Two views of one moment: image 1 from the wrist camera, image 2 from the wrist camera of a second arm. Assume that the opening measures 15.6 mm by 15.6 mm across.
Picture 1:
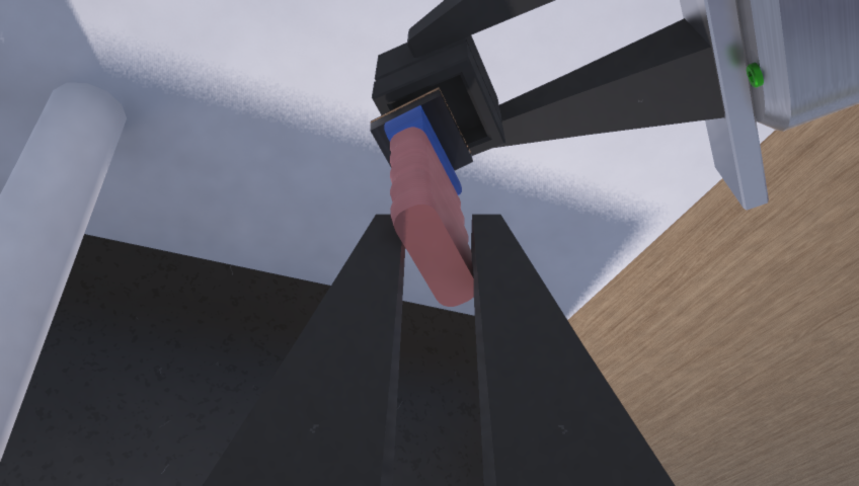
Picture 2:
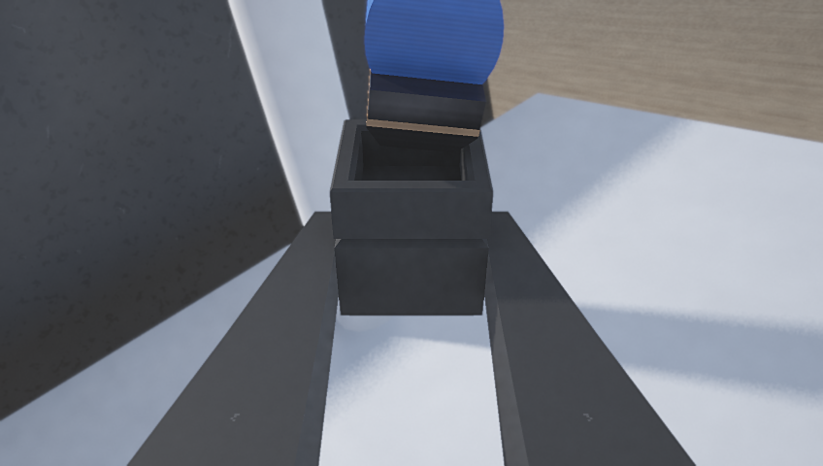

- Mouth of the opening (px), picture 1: [440, 121]
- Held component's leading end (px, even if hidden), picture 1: [420, 129]
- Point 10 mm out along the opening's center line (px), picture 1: [440, 145]
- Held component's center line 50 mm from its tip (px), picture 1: [435, 246]
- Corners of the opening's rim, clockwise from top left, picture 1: [390, 105], [460, 76], [488, 137], [422, 163]
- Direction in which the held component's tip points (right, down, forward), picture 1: [-0.06, -0.49, 0.87]
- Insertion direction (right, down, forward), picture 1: [0.00, -0.63, 0.78]
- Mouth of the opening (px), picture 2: [411, 150]
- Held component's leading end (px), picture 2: [417, 128]
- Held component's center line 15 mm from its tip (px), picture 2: [431, 33]
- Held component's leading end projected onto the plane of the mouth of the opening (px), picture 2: [417, 137]
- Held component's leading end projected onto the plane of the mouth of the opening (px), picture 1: [420, 126]
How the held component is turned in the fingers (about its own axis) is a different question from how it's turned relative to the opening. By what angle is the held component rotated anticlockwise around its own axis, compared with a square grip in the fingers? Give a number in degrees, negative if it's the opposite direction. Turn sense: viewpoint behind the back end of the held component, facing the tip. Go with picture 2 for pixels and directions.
26
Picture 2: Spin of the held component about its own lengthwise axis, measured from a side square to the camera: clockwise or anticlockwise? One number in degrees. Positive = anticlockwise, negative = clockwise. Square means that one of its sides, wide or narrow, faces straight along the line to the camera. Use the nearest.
6
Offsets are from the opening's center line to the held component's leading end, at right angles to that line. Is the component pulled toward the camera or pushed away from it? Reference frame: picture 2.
pushed
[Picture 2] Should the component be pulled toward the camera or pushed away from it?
pulled
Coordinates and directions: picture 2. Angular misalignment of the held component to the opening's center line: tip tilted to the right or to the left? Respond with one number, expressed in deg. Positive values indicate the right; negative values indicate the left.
-7
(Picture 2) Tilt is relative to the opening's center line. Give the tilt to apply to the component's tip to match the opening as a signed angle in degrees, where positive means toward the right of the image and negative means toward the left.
+7°
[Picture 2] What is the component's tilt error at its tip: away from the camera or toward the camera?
The tip is off by 7° away from the camera.
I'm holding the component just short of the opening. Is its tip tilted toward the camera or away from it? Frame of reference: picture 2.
Away from the camera.
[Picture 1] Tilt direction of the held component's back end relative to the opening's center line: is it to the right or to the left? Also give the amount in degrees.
Right, 3°
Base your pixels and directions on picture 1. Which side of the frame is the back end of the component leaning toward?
Right
